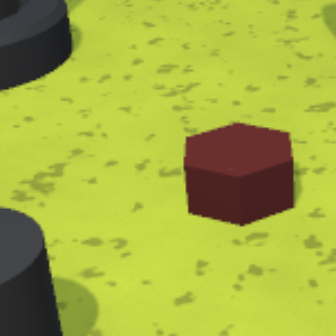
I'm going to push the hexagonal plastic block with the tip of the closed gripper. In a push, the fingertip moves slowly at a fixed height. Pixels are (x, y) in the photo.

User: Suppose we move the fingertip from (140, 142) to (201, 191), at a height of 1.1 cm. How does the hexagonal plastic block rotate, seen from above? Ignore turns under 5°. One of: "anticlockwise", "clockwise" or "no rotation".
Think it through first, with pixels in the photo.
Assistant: In the photo, it goes mostly right.
The center of mass is at (239, 172). Projected to the push's height, it's at (239, 163).
The push's line passes below the center of mass.
Pushing right, below the center of mass, turns it counterclockwise.
Answer: anticlockwise
